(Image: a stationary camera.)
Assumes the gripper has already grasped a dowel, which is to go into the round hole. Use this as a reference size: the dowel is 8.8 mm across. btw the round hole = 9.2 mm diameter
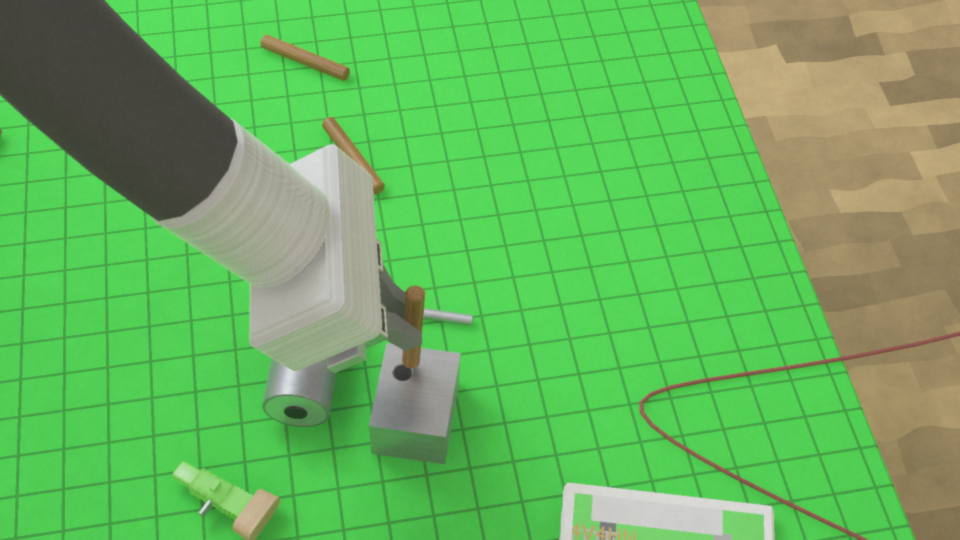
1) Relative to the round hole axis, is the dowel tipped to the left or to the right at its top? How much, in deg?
Right, 3°

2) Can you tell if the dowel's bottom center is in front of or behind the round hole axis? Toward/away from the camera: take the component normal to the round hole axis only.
Behind

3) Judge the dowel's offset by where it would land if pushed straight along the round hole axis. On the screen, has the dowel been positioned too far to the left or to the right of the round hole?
It has been positioned too far to the right.
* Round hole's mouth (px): (402, 372)
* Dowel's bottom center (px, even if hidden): (411, 361)
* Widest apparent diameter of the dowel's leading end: 14 px
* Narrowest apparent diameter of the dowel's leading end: 12 px
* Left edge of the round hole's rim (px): (393, 372)
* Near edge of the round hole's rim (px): (402, 380)
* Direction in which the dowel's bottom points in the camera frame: [-0.08, 0.58, 0.81]
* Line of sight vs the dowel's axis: 31°
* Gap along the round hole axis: 5 mm
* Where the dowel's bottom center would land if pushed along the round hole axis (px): (411, 366)
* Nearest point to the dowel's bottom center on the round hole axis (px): (402, 366)
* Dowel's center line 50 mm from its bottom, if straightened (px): (409, 304)
